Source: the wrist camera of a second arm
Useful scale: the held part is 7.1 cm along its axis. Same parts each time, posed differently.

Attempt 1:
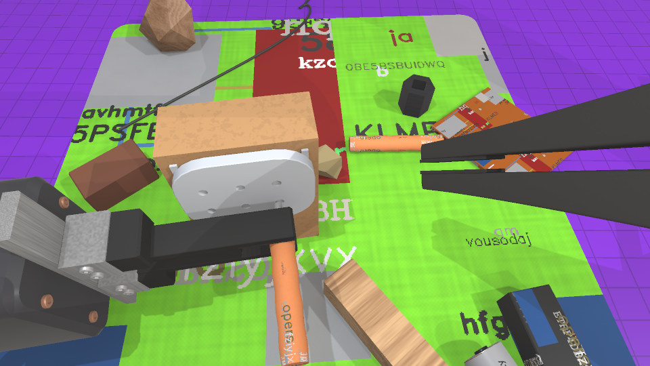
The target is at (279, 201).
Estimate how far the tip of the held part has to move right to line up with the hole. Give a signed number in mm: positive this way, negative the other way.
1

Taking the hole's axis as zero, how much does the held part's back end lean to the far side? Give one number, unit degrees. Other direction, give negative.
0

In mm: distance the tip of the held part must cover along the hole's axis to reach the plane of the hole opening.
0 mm

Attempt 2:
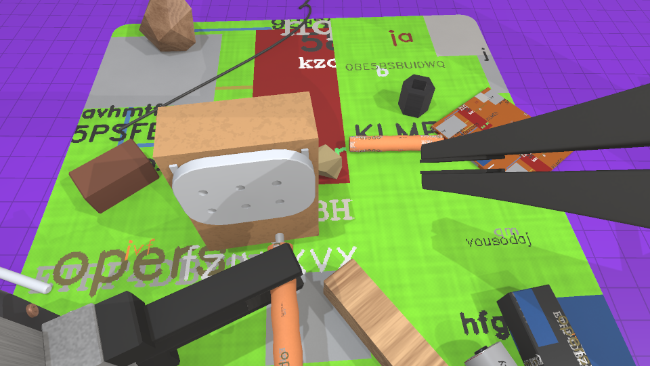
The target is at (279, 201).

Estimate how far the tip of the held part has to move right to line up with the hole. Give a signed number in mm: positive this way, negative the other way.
2

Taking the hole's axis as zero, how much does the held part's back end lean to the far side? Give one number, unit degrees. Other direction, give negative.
2

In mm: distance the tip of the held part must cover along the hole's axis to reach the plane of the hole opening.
17 mm

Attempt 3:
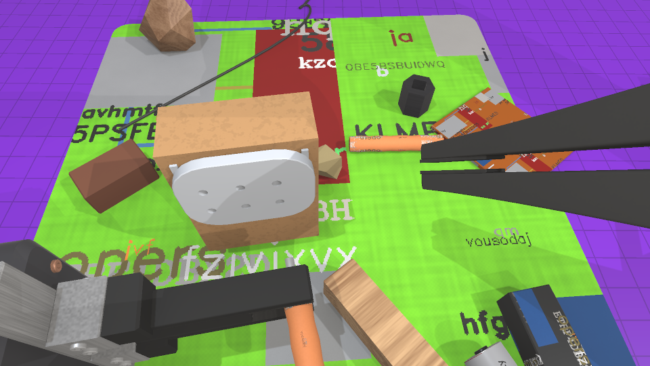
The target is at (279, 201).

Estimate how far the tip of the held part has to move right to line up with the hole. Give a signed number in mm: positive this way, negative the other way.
-1

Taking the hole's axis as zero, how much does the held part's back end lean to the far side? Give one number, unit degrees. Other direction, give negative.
1

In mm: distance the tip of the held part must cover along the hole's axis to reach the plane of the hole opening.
30 mm

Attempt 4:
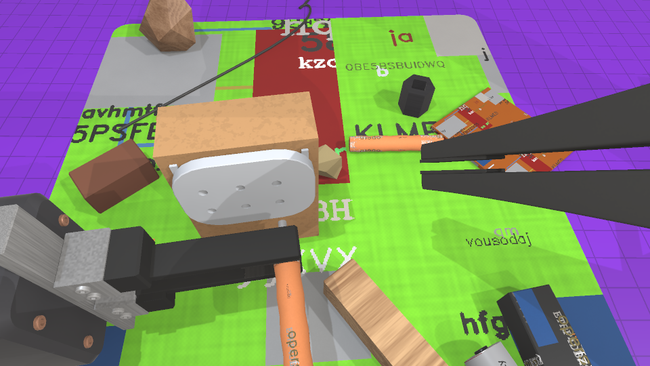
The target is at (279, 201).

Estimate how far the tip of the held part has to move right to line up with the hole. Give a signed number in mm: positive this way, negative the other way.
0

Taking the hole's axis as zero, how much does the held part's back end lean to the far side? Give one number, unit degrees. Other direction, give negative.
0

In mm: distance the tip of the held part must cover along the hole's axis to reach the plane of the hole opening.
11 mm

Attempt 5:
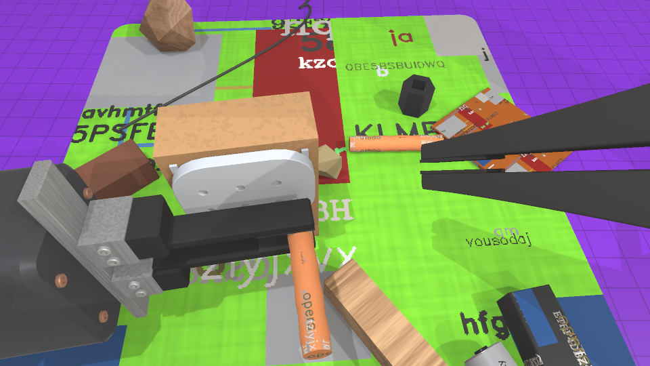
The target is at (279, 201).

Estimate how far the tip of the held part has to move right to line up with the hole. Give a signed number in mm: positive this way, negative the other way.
-7

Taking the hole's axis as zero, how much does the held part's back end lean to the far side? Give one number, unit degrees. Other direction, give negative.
-7

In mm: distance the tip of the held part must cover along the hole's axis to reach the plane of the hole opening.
1 mm

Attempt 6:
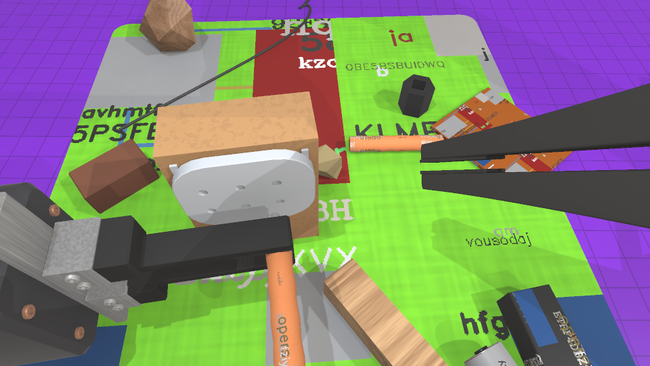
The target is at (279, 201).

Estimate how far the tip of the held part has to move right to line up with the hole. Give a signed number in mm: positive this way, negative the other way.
3

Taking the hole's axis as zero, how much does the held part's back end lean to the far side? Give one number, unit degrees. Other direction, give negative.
-5

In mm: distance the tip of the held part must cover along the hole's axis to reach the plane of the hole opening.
7 mm

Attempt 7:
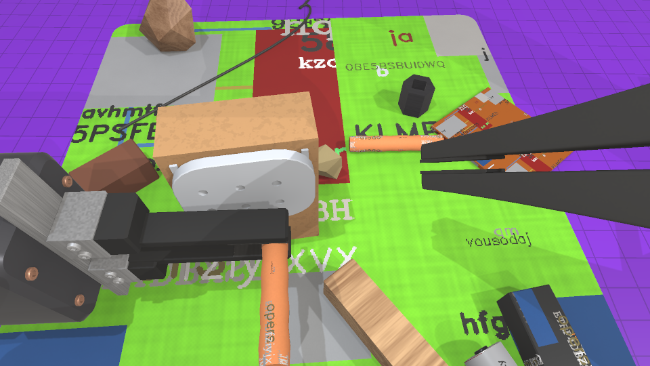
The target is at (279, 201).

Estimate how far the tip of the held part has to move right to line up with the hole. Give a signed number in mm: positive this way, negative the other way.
3

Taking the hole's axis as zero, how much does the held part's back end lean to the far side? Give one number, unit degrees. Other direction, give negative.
-9

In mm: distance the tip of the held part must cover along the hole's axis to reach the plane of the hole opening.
4 mm
